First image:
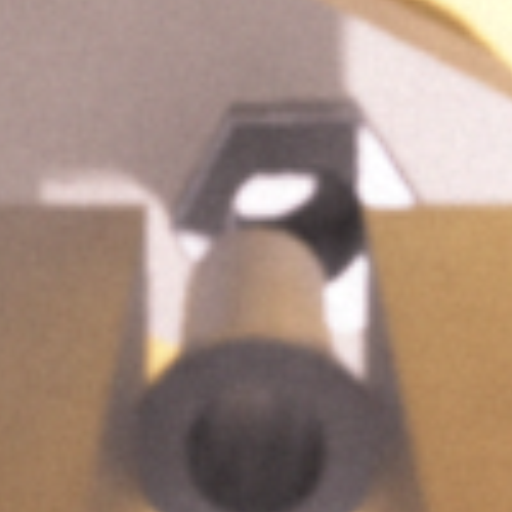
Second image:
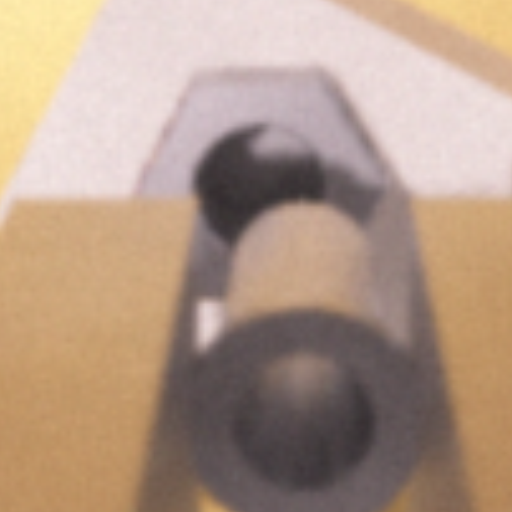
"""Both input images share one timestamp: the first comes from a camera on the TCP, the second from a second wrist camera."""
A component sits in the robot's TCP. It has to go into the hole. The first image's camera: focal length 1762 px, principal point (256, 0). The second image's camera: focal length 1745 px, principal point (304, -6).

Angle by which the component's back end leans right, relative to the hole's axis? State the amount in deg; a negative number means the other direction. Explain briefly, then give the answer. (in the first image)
Tip at (256, 297)
20 mm back along its center line: (256, 410)
If it were straight, that would be at (258, 410)
The difference has a component of 2.8 px left
At about 16.78 px/mm, that's 2.8 / 16.78 = 0.2 mm
Its back end leans asin(0.2 / 20) = 1° that way, so its tip points right
So: -1
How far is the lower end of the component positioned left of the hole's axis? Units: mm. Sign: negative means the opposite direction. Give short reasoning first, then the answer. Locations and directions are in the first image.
Tip at (256, 297), hole at (299, 227)
Gap along the axis ≈ 18.4 mm
Pushed straight in, it lands at (254, 220)
Its miss has a component of 44.9 px left
Scale that way ≈ 12.33 px/mm
Offset = 44.9 / 12.33 = 3.6 mm
So: +3.6
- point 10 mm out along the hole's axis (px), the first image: (303, 266)
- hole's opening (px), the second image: (260, 192)
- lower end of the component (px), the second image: (304, 273)
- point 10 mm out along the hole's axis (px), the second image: (256, 229)
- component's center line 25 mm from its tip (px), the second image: (304, 416)
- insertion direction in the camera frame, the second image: [0.01, -0.17, 0.99]
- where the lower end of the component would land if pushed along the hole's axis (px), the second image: (306, 199)
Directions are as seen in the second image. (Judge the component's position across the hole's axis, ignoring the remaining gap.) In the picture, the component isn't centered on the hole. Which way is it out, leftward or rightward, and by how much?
Rightward, 3.7 mm
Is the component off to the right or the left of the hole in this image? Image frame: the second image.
The right
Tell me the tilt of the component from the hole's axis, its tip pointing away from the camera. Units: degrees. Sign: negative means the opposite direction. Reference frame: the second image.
0
